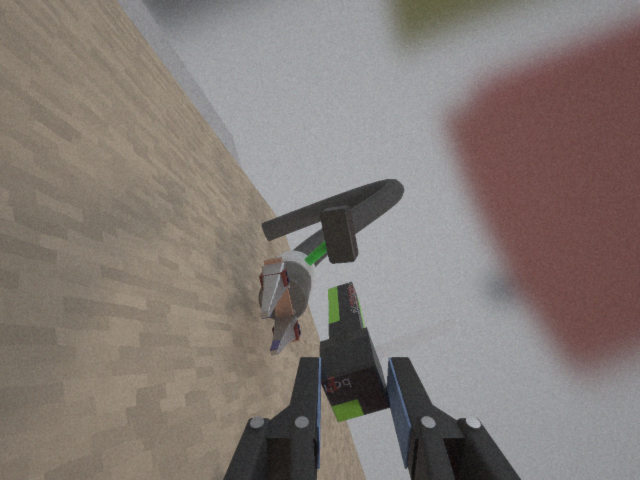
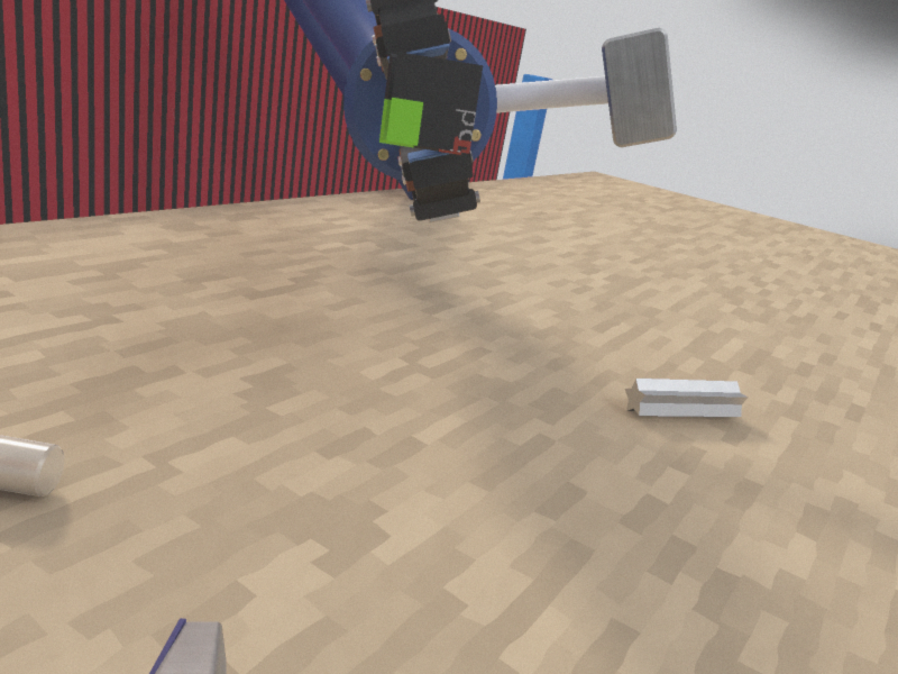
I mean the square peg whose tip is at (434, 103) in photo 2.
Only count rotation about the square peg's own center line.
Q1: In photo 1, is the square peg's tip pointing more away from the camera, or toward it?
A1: Away

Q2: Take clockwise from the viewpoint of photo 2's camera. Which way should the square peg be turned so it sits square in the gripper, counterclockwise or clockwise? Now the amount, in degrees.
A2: Counterclockwise, 20°
